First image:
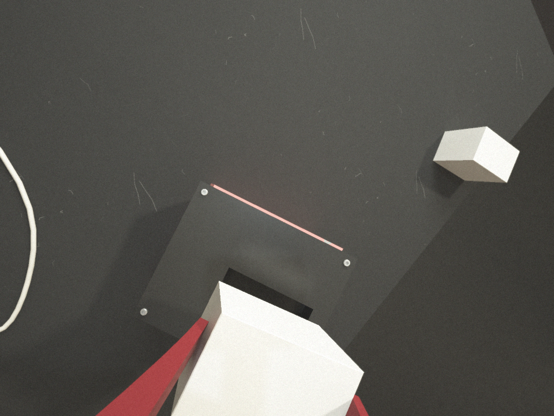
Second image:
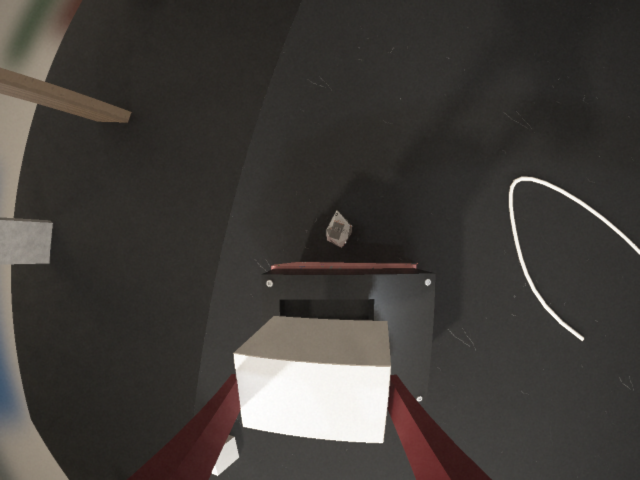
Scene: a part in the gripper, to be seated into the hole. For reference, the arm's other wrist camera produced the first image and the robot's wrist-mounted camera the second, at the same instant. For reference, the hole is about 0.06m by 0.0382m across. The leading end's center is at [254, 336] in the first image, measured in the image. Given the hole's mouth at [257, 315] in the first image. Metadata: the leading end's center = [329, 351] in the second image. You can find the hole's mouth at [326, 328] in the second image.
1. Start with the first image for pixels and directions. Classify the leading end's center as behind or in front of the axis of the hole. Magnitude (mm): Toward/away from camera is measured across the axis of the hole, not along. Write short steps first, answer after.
The first image: leading end at [254, 336], hole at [257, 315]
The second image: leading end at [329, 351], hole at [326, 328]
Let g be the gap along the axis, d the offset away from the first image's camera, and s the offset to the right in the first image
s ≈ -0.1 mm
In the first image it looks 10.3 mm out along the axis: 0.32 g + 0.95 d = 10.3
In the second image it looks 12.1 mm out along the axis: 0.27 g - 0.92 d + 0.27 s = 12.1
Solving: g = 38.1 mm, d = -2.0 mm
Answer: 2.0 mm in front

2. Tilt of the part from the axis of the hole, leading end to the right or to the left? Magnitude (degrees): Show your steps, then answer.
Leading end at [254, 336]
30 mm back along its center line: [264, 366]
If it were straight, that would be at [250, 367]
The difference has a component of 14.1 px to the right
At about 2.46 px/mm, that's 14.1 / 2.46 = 5.7 mm
Its back end leans asin(5.7 / 30) = 11° that way, so its leading end points to the left
Answer: 11° left
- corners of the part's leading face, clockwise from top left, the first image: [218, 280], [318, 325], [289, 391], [184, 350]
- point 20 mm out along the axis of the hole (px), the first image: [256, 327]
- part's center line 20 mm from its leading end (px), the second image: [322, 369]
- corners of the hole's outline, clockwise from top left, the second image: [279, 299], [374, 299], [372, 355], [280, 355]
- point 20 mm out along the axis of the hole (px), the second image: [327, 338]
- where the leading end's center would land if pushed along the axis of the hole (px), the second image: [328, 331]
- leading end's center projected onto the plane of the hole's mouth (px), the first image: [258, 312]
